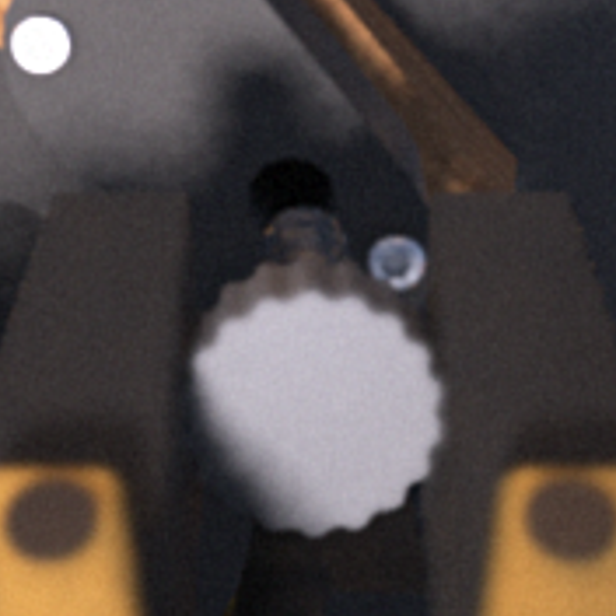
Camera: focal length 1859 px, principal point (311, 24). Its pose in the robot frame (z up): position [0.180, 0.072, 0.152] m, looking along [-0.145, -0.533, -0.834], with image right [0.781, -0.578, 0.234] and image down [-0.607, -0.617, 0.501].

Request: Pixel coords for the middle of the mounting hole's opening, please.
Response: (291, 200)
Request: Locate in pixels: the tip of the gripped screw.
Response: (304, 247)
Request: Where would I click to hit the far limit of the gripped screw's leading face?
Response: (303, 287)
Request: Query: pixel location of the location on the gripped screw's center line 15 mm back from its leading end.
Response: (308, 334)
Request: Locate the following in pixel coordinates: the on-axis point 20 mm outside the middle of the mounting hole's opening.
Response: (288, 293)
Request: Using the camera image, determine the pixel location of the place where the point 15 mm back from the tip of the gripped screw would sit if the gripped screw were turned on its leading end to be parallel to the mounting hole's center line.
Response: (303, 334)
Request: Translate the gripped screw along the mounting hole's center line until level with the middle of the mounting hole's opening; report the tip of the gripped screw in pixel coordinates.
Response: (305, 150)
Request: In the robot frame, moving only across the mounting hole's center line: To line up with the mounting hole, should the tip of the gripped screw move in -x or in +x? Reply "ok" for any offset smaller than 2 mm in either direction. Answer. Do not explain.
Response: -x
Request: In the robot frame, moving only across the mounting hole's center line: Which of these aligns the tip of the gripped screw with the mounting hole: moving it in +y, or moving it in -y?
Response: -y
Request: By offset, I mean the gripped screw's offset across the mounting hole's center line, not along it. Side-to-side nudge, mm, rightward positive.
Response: -1 mm
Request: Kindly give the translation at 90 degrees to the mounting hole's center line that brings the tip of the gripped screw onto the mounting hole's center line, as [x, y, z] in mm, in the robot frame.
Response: [-3.6, -2.4, 1.0]
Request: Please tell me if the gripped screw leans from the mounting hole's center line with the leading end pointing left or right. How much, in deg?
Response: Left, 1 deg
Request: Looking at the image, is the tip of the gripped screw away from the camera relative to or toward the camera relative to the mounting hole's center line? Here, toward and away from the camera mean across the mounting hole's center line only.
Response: Toward
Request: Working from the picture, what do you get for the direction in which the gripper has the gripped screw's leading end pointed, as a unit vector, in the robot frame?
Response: [-0.02, -0.36, -0.93]
